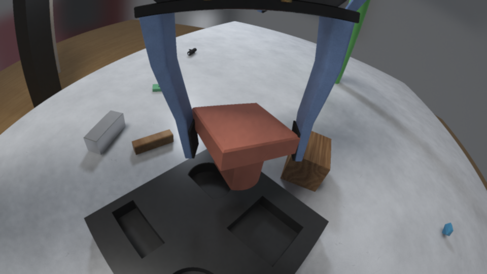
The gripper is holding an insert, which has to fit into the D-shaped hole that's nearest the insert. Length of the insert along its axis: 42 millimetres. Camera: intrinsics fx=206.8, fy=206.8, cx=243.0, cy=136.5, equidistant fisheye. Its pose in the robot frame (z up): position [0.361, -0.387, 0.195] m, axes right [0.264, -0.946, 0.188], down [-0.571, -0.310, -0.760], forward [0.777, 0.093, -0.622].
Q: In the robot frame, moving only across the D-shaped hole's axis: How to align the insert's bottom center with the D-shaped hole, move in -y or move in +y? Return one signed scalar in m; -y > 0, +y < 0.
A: -0.0189
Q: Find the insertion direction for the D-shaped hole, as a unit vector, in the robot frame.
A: [0.00, 0.00, -1.00]
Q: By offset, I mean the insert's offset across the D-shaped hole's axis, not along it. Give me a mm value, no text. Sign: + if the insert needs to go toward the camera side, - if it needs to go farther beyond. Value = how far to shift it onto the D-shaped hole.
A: -7.6
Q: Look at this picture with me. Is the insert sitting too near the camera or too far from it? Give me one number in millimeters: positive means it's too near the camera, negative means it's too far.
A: +7.6 mm
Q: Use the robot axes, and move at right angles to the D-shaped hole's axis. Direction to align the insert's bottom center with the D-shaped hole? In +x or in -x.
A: +x
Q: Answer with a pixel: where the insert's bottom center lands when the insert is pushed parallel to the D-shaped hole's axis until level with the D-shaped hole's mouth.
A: (230, 190)
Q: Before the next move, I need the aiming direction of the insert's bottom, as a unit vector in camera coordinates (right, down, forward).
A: [-0.16, 0.84, 0.52]
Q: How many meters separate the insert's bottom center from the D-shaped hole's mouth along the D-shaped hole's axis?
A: 0.0236 m
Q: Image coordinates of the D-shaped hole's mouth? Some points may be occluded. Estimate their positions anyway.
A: (210, 179)
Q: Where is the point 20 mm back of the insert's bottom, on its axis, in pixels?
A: (238, 149)
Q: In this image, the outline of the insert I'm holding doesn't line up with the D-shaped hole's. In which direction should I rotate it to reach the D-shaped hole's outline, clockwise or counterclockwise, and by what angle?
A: Counterclockwise, 21°.
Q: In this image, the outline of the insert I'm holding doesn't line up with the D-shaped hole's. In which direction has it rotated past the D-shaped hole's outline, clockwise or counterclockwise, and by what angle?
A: Clockwise, 21°.
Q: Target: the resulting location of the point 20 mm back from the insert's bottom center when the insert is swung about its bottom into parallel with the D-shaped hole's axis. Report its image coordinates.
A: (239, 152)
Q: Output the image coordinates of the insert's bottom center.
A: (234, 172)
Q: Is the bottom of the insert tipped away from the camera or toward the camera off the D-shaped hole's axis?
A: toward
